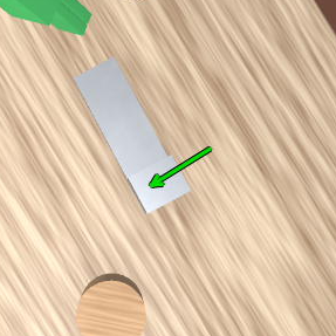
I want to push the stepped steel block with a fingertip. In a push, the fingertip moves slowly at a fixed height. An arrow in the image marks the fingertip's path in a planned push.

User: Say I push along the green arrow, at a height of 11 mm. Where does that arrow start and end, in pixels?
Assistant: From (209, 149) to (151, 185)

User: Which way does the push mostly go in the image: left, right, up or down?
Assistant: left

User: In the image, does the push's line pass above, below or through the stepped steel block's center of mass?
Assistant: Below it

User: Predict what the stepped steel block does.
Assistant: It slides, and turns clockwise by about 40° (seen from above).
